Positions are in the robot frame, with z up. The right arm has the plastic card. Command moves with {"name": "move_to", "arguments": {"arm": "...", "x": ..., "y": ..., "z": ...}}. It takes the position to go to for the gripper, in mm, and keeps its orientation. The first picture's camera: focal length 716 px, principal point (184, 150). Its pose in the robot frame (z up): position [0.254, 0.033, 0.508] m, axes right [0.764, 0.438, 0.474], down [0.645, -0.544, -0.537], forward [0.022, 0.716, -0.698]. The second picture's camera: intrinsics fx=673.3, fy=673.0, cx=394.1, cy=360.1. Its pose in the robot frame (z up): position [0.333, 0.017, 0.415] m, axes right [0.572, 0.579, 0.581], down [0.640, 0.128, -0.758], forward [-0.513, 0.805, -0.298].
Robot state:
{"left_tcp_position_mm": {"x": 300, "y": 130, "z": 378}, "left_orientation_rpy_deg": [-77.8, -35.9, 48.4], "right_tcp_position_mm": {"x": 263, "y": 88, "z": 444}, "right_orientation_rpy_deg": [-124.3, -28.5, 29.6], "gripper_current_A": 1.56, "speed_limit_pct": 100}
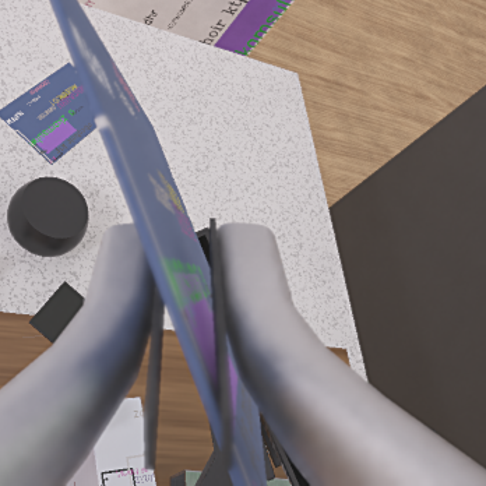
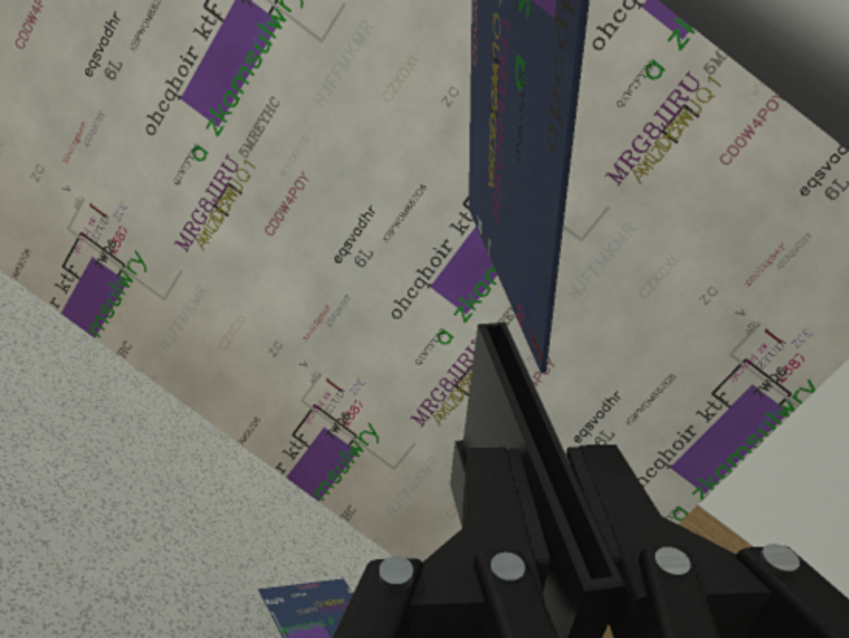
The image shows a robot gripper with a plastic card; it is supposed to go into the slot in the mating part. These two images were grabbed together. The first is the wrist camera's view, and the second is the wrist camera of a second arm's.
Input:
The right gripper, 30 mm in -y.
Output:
{"name": "move_to", "arguments": {"arm": "right", "x": 263, "y": 58, "z": 444}}
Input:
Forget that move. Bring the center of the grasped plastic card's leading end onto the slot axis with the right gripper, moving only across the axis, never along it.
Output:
{"name": "move_to", "arguments": {"arm": "right", "x": 285, "y": 78, "z": 440}}
